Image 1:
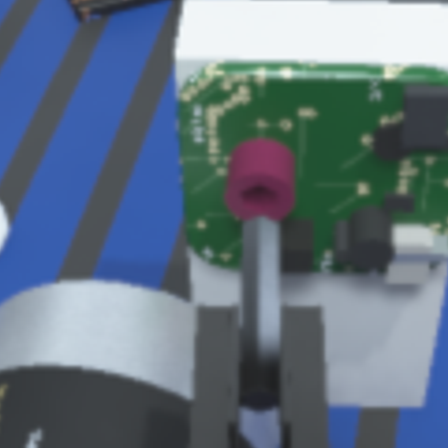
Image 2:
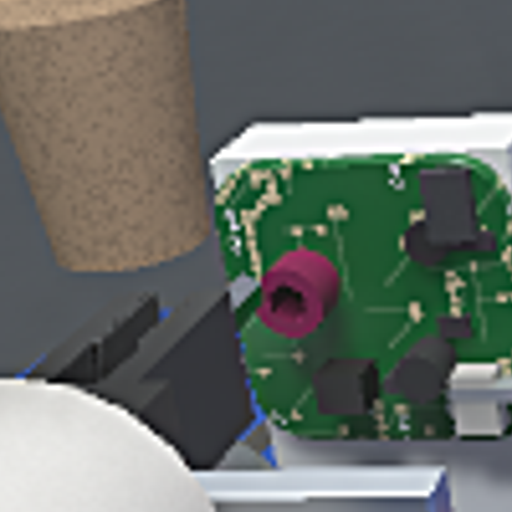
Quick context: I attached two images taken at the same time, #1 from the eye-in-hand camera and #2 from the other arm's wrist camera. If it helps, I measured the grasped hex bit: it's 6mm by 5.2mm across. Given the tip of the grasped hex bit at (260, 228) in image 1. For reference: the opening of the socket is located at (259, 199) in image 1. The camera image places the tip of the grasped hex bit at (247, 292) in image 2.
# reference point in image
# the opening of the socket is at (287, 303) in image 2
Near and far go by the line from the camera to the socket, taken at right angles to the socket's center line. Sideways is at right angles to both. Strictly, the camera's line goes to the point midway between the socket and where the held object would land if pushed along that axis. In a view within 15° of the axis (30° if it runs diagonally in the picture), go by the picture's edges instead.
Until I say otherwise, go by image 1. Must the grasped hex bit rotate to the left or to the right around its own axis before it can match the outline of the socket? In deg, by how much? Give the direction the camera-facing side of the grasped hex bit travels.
Unclear from this view: probably between 13 degrees left and 20 degrees right. A closer look or another angle would help.
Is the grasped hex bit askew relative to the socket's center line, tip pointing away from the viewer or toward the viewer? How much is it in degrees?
1 degree away
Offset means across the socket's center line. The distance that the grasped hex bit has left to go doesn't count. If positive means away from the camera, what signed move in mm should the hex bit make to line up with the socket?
+7.3 mm
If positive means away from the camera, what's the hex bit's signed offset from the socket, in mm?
-7.3 mm
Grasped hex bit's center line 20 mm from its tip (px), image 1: (259, 334)
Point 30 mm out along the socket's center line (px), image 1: (249, 349)
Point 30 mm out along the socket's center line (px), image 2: (205, 387)
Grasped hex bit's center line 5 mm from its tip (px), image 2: (234, 305)
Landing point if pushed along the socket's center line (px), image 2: (282, 258)
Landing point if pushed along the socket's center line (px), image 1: (264, 166)
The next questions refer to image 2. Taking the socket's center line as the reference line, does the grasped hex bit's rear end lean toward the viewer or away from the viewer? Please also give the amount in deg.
Can't tell exactly from this view: somewhere between 27 degrees toward and 3 degrees away. A closer look or another angle would help.
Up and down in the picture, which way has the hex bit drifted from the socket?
Up
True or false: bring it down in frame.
True
